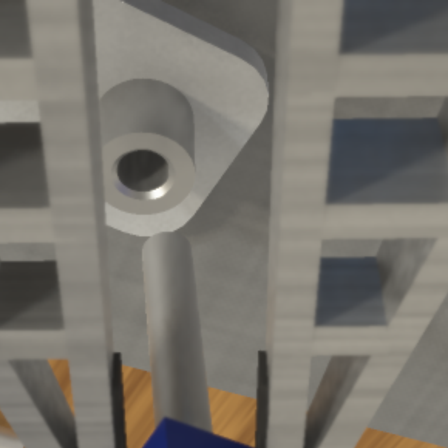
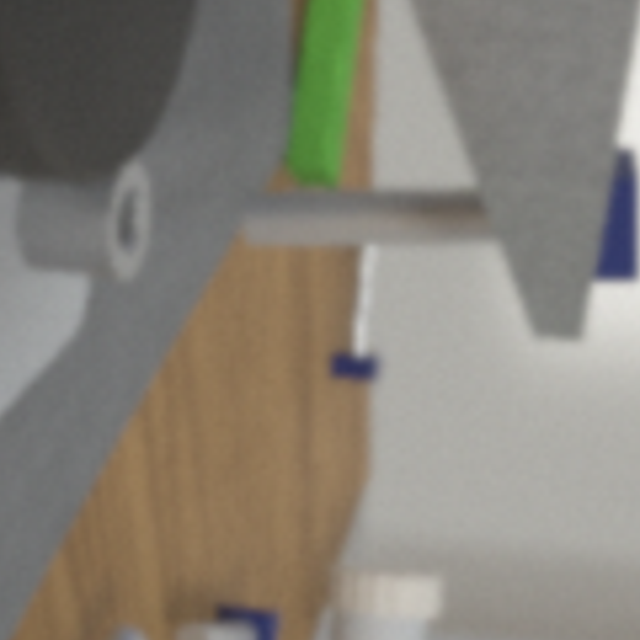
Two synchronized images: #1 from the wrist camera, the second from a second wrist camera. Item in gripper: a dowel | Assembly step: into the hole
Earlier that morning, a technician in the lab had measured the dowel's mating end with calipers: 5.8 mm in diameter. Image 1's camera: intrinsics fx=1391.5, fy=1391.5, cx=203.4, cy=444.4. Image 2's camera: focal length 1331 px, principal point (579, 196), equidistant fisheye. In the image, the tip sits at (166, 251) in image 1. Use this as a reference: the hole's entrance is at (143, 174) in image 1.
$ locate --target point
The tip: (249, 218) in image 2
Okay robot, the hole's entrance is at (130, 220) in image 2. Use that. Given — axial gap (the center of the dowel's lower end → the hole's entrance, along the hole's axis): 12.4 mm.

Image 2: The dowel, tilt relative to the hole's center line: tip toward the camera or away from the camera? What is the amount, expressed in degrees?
Away, 1°
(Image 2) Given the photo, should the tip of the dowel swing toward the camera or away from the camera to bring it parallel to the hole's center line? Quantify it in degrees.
Toward, 1°
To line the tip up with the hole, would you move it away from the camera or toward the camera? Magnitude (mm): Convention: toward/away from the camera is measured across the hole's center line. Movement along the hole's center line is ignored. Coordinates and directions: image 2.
Toward, 3 mm
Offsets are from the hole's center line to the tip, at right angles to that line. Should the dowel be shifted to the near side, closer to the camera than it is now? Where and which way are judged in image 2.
Yes
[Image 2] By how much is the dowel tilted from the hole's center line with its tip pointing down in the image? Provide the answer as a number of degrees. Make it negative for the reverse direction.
6
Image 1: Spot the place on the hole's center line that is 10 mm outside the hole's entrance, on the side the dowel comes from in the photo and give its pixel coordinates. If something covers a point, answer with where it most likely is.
(142, 230)
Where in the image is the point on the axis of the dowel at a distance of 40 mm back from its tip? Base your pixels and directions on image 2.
(631, 213)
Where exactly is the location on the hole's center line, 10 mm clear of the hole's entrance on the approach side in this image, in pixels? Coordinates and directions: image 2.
(220, 229)
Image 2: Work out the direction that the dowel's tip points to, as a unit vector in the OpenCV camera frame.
[-1.00, 0.02, 0.03]
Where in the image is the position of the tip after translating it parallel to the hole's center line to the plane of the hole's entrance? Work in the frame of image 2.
(140, 208)
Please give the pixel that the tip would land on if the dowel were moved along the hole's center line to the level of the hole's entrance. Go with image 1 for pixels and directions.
(167, 182)
